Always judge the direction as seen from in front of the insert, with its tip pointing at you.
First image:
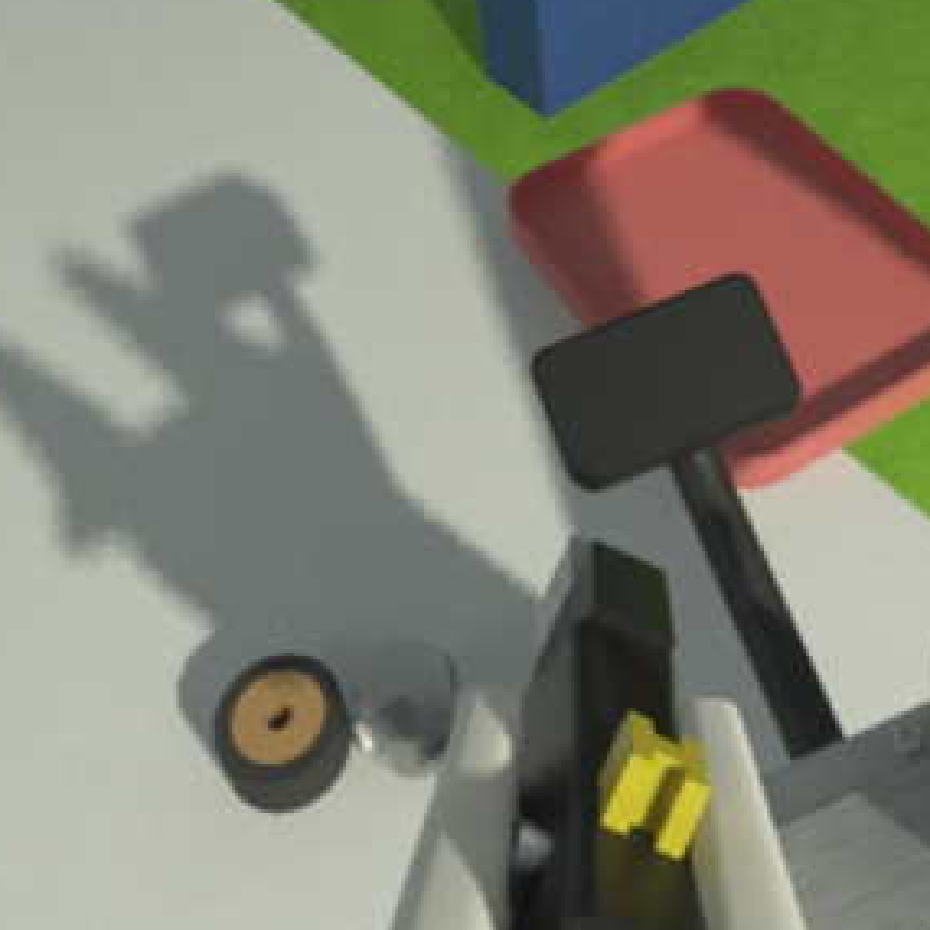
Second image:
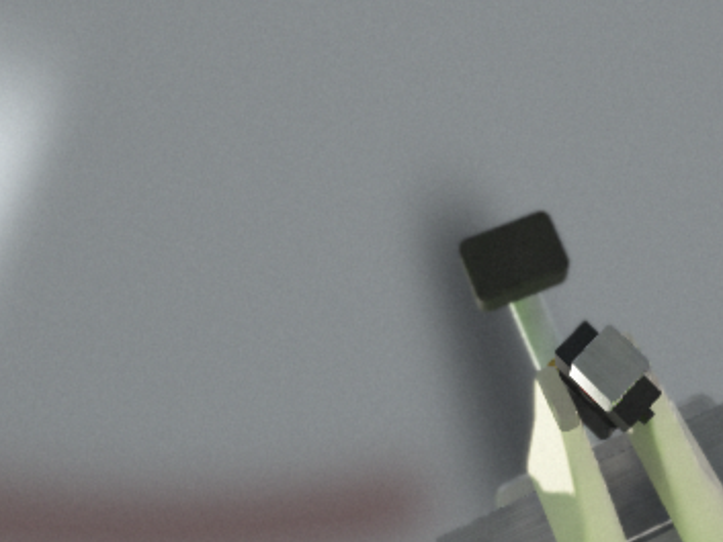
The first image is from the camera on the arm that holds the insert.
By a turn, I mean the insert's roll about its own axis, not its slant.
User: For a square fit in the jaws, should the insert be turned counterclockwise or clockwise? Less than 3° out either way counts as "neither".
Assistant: clockwise
